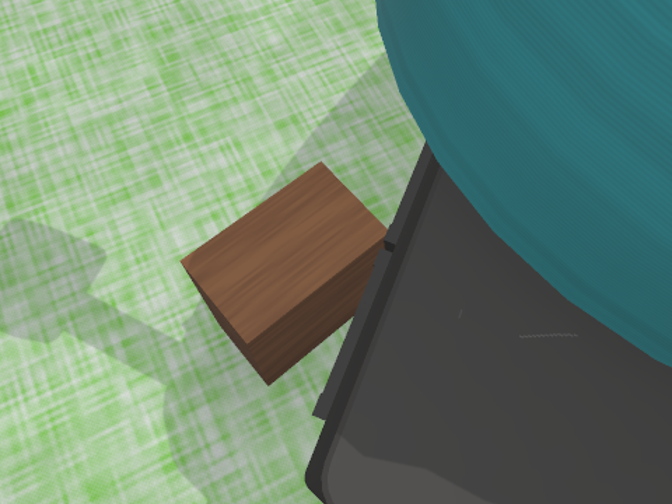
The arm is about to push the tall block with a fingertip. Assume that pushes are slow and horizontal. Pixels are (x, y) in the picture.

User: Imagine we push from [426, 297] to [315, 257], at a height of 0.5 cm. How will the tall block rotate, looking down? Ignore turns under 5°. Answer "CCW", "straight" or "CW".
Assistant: CCW
